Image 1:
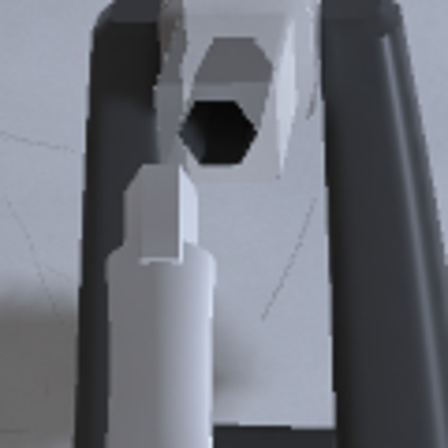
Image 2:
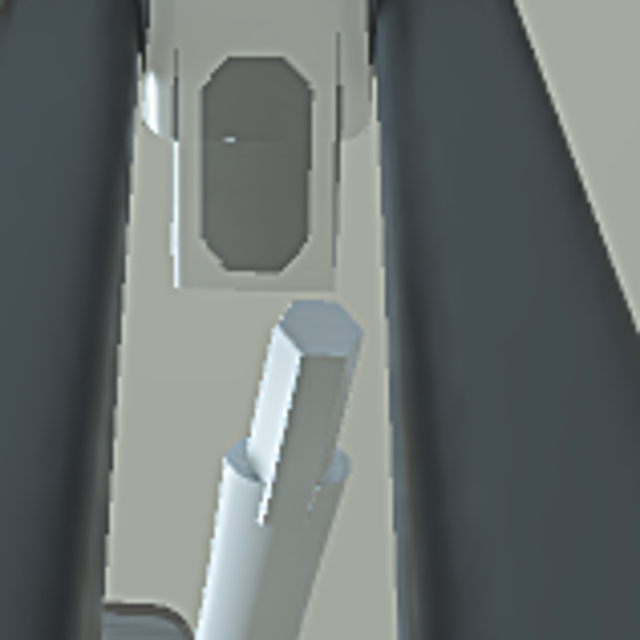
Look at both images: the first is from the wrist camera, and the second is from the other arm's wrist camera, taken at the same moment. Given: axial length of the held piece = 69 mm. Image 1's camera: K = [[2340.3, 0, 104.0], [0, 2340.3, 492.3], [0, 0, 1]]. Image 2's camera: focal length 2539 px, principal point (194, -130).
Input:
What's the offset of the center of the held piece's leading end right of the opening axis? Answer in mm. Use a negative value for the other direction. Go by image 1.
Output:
-2.8

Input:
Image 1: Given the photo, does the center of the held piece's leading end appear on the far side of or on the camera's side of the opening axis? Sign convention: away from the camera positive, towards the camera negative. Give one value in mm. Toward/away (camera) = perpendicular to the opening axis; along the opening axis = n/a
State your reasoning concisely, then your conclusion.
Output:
Image 1: leading end at (161, 189), opening at (217, 133)
Image 2: leading end at (319, 327), opening at (255, 239)
Let g be the gap along the axis, d the offset away from image 1's camera, and s the offset to the right in image 1
s ≈ -2.8 mm
In image 1 it looks 4.9 mm out along the axis: 0.47 g + 0.88 d + 0.02 s = 4.9
In image 2 it looks 4.7 mm out along the axis: 0.73 g + 0.65 d + 0.22 s = 4.7
Solving: g = 4.3 mm, d = 3.3 mm
Answer: 3.3

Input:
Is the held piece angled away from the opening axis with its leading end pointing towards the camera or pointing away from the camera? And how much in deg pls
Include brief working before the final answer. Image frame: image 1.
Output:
Leading end at (161, 189)
30 mm back along its center line: (159, 423)
If it were straight, that would be at (89, 423)
The difference has a component of 16.6 px towards the camera
At about 13.44 px/mm, that's 16.6 / 13.44 = 1.2 mm
Its back end leans asin(1.2 / 30) = 2° that way, so its leading end points away from the camera
Answer: Away, 2°
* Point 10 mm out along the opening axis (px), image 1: (199, 200)
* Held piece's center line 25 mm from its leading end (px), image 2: (251, 620)
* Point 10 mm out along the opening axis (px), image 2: (253, 368)
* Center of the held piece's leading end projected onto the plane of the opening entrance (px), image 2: (321, 268)
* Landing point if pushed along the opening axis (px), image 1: (170, 160)

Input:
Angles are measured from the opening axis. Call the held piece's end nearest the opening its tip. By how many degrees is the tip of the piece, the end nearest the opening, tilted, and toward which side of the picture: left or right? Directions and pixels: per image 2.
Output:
8° to the right

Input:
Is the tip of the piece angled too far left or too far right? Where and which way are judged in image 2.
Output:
Too far right
